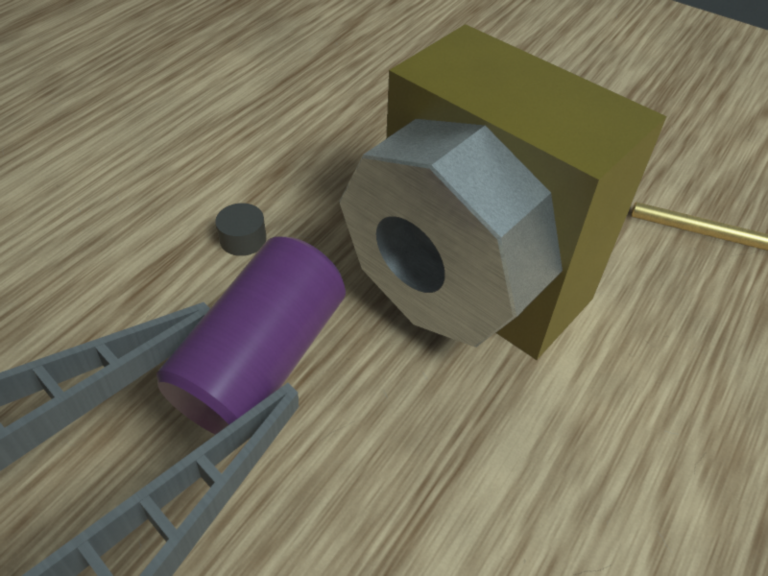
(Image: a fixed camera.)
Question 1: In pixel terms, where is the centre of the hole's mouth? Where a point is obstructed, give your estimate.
(409, 255)

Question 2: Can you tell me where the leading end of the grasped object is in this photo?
(308, 266)

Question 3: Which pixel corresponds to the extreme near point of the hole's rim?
(431, 240)

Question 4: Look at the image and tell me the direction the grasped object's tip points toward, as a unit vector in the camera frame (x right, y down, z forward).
[0.49, -0.72, 0.49]

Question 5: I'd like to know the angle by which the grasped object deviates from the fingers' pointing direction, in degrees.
17

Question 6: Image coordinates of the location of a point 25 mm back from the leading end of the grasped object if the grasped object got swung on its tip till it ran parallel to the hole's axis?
(242, 316)

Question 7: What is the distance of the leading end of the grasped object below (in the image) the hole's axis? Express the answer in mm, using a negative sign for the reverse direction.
-16
